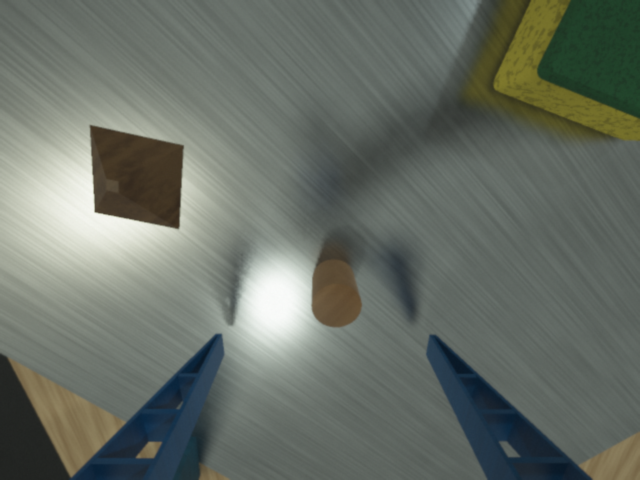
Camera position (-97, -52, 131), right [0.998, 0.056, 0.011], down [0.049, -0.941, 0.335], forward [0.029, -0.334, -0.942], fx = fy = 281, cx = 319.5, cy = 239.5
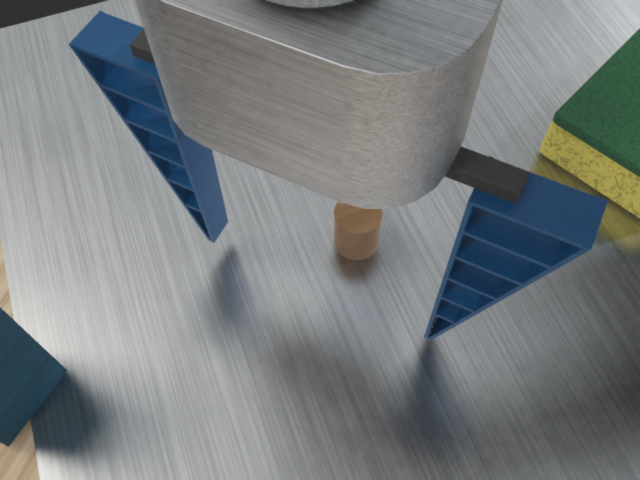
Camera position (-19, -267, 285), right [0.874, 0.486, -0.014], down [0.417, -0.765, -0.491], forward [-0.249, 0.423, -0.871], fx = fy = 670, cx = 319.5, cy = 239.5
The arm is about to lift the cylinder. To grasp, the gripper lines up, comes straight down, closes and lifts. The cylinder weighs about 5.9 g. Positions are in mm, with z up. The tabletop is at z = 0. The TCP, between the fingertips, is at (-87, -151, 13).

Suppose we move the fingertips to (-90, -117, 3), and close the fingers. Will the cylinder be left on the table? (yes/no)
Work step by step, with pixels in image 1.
Open fingertips: (219, 274) and (427, 276)
Their height above the table: 3 mm
Way in: clear.
The fingers overlap it by 22 mm from their tips.
Width at the pads: 21 mm
Once gripped, the pads press on it head-on.
Weight: about 5.9 g
Center of mass: (334, 291), 4 mm horizontally from the middle of where it's gripped
The pads can hold that.
Answer: no
